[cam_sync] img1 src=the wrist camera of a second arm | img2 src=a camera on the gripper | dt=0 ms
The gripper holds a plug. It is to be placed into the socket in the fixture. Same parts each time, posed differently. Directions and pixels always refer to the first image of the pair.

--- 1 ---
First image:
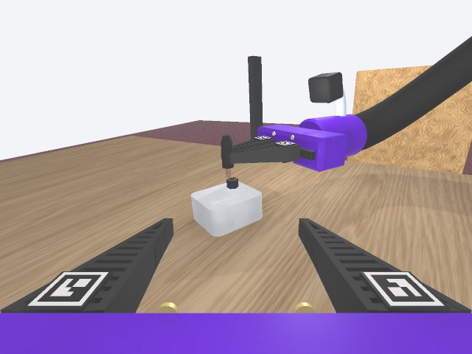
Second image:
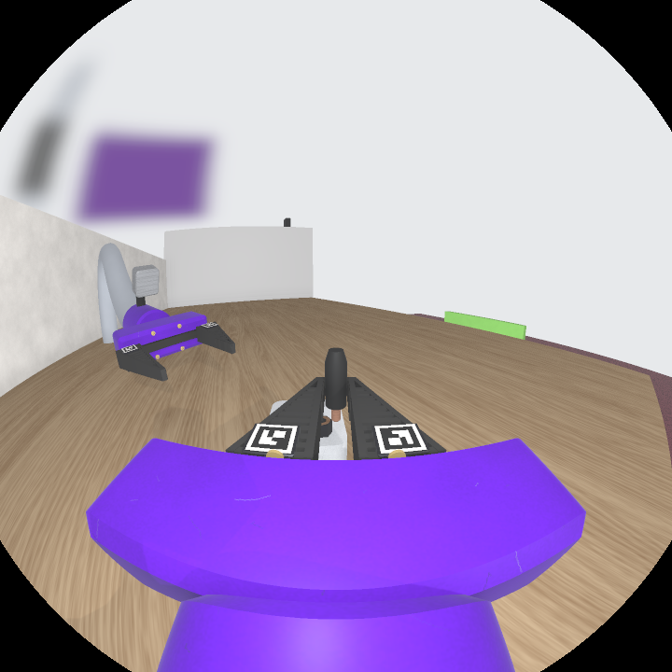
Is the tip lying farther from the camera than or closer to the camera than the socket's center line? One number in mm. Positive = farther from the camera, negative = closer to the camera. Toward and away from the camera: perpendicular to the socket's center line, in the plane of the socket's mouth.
8
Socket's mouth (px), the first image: (232, 179)

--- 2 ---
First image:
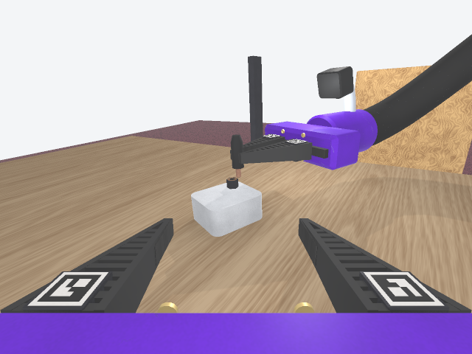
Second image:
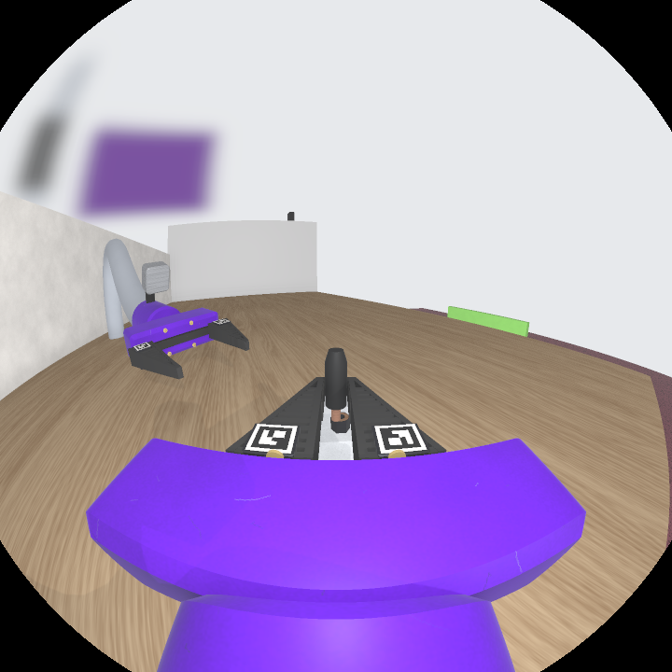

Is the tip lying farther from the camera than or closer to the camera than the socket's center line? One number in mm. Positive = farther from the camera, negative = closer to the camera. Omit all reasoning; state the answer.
1
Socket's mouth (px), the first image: (232, 179)

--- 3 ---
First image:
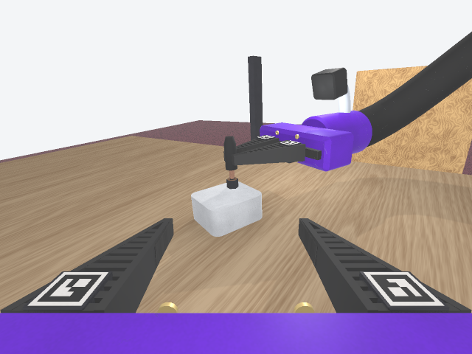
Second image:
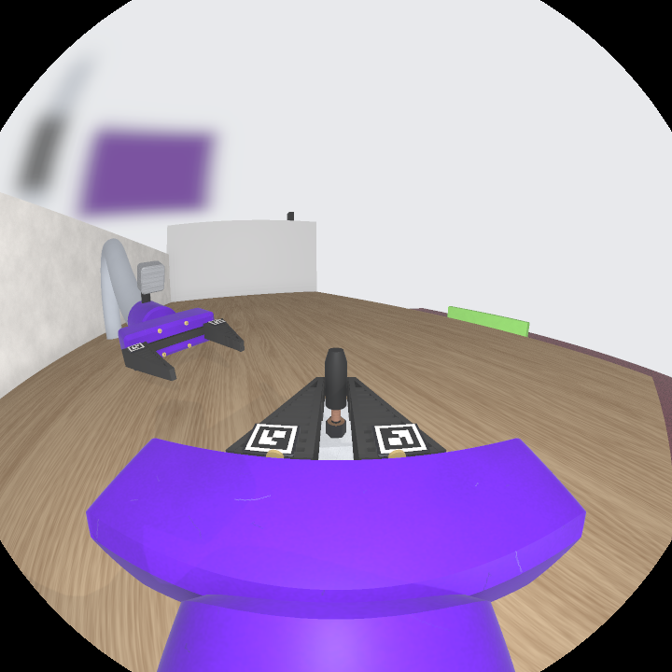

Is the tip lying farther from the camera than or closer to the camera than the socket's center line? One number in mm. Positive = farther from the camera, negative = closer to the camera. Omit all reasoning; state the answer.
0
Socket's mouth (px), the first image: (232, 179)

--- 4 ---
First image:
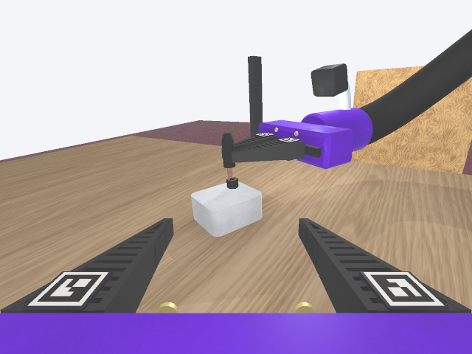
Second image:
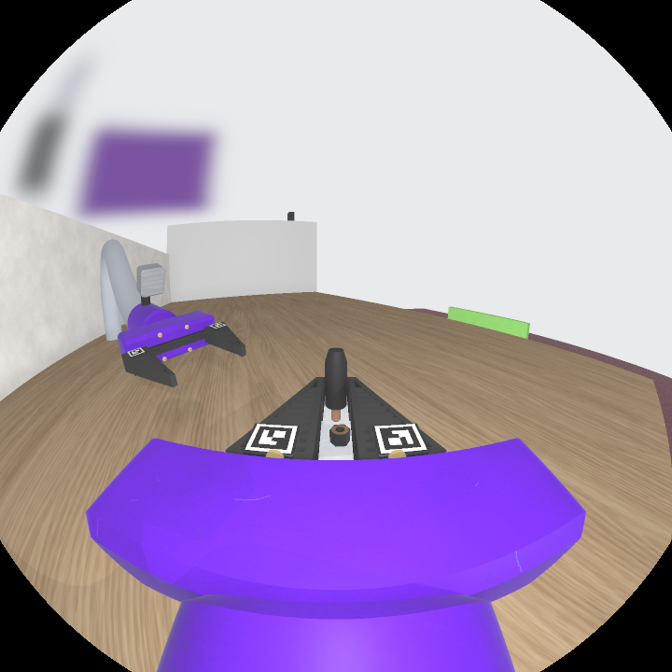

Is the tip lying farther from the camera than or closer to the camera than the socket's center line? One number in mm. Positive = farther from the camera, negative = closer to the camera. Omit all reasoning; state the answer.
-4
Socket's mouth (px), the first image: (232, 179)
